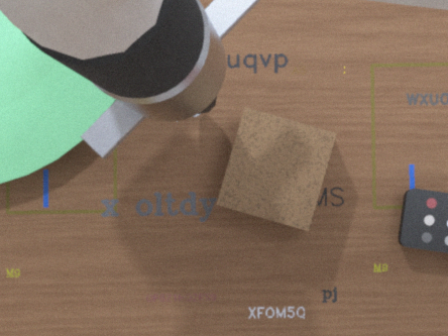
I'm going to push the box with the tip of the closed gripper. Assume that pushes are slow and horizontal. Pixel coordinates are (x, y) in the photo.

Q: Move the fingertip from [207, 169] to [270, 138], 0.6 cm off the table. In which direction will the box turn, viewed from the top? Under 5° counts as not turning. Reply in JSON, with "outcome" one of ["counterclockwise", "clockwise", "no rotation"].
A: {"outcome": "clockwise"}
